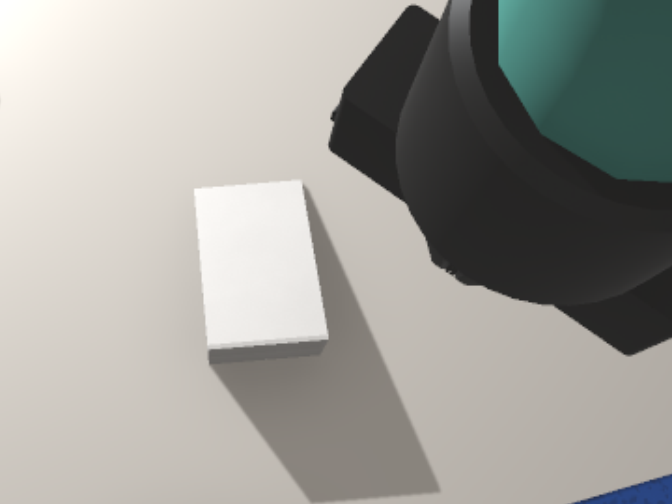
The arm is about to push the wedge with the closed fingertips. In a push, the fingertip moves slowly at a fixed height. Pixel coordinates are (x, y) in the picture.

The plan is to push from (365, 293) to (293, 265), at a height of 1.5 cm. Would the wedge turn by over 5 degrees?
Yes
